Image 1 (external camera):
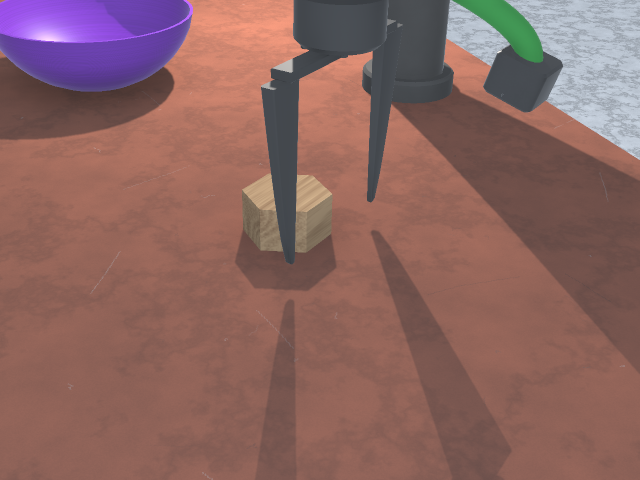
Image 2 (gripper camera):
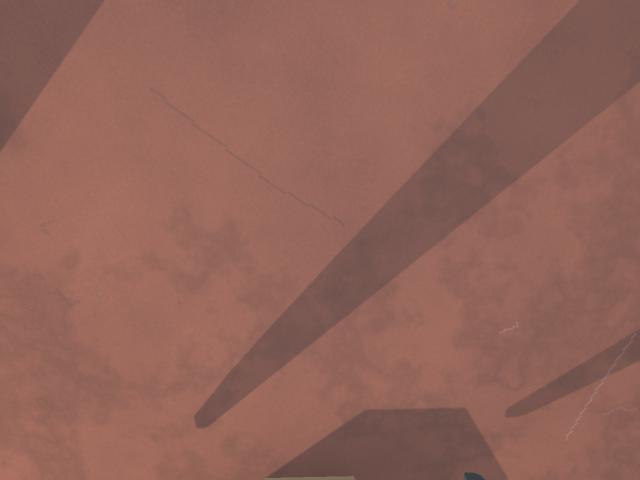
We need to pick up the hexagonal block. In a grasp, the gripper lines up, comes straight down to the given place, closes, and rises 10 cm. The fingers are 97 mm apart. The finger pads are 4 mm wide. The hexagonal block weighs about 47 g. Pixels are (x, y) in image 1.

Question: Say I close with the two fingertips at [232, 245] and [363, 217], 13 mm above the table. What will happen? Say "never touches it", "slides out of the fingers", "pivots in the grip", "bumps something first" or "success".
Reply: slides out of the fingers
